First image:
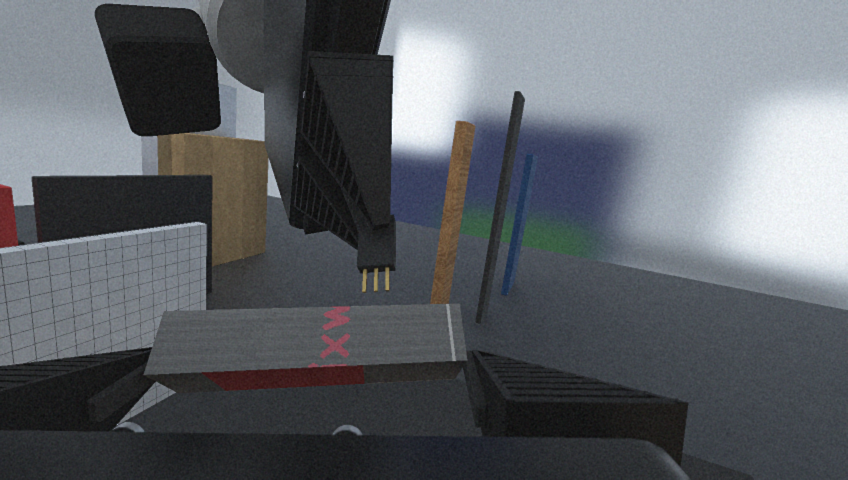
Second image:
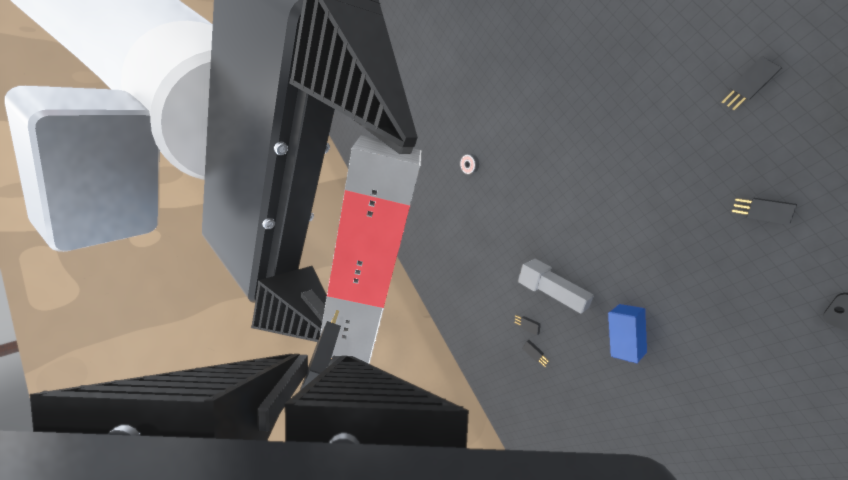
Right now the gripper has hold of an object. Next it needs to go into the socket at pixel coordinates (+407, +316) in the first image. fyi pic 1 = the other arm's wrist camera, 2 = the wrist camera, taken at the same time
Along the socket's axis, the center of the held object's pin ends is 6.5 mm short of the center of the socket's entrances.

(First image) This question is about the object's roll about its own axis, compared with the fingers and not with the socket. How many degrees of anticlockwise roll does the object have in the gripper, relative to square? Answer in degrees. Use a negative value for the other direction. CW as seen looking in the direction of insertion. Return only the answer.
-23.3
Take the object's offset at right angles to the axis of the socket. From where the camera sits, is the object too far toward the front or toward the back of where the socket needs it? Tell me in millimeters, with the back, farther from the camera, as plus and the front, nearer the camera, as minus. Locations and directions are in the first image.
-4.6 mm
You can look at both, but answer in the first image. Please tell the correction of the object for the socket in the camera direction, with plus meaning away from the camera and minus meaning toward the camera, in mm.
+4.6 mm
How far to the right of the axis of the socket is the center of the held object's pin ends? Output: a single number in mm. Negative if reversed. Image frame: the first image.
-9.1
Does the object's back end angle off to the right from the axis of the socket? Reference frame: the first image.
yes
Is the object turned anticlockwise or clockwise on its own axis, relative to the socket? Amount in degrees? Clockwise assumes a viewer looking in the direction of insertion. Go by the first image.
clockwise, 10.8 deg
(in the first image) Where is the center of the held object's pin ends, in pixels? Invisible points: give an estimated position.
[375, 291]
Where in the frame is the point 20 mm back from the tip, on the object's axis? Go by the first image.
[377, 236]
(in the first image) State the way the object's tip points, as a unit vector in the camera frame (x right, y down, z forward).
[0.04, 0.83, -0.55]
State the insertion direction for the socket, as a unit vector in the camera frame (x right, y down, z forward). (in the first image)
[0.07, 0.83, -0.55]
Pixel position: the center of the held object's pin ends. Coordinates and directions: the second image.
[333, 318]
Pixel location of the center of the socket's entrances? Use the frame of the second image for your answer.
[345, 329]
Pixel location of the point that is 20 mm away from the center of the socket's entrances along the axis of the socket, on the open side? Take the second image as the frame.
[333, 373]
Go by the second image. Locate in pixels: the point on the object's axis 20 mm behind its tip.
[318, 366]
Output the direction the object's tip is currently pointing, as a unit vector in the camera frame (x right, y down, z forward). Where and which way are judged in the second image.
[0.02, -0.49, 0.87]
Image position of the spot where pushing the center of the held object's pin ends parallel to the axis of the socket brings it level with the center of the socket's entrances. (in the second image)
[338, 306]
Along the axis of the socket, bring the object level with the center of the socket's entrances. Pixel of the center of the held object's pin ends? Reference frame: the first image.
[375, 311]
